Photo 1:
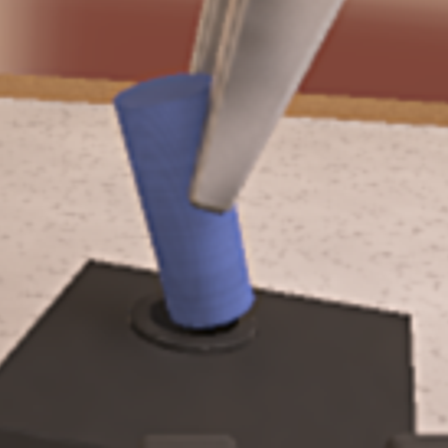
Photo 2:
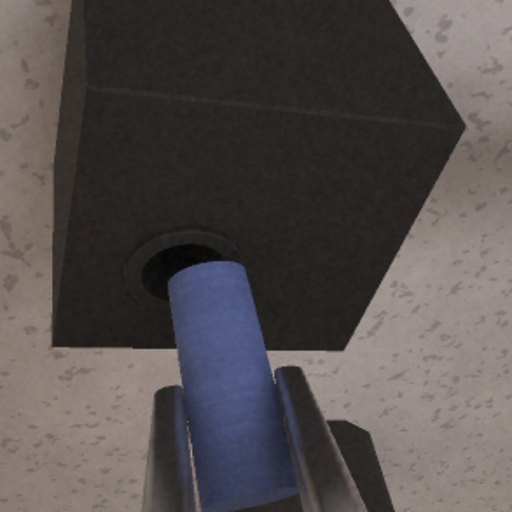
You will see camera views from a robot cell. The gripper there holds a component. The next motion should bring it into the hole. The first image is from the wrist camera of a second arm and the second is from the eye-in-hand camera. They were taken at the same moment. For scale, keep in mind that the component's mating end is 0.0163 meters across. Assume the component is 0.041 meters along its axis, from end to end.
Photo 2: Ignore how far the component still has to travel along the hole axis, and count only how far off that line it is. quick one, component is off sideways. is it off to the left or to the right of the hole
to the right

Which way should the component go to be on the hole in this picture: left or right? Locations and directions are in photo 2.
left

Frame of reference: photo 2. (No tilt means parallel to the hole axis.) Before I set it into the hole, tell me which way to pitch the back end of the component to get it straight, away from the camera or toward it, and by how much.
Toward the camera by 17.6°

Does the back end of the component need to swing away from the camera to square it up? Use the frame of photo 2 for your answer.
No

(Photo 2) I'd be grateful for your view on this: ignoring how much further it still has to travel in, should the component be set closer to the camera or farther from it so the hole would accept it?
farther
